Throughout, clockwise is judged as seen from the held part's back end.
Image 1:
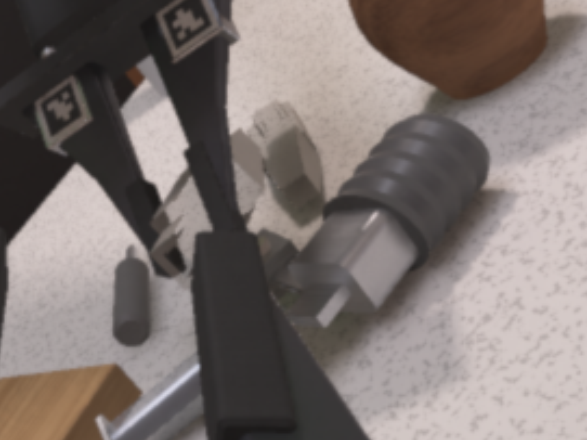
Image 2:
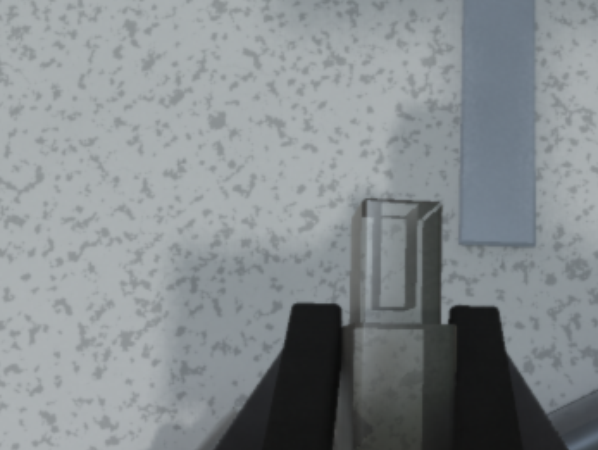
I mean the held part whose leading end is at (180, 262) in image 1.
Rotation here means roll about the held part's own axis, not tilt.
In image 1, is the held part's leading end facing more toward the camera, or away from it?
Toward

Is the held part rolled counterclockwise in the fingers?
No
